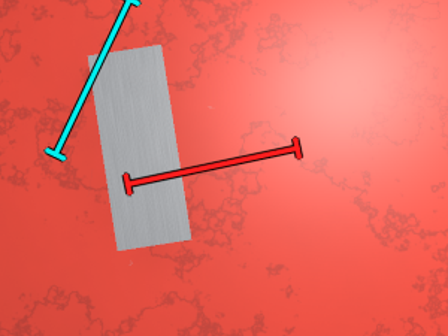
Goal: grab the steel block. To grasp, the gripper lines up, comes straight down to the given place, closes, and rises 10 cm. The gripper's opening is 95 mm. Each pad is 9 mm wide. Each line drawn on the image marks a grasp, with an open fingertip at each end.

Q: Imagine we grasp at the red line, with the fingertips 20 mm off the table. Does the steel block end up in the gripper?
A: No
